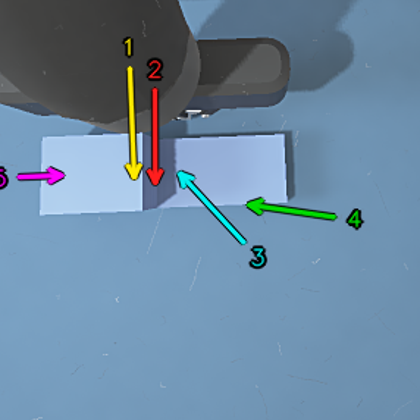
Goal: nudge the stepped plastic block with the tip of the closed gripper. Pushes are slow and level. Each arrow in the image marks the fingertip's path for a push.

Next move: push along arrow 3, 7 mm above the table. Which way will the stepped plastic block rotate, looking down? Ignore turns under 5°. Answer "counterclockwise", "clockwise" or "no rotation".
counterclockwise
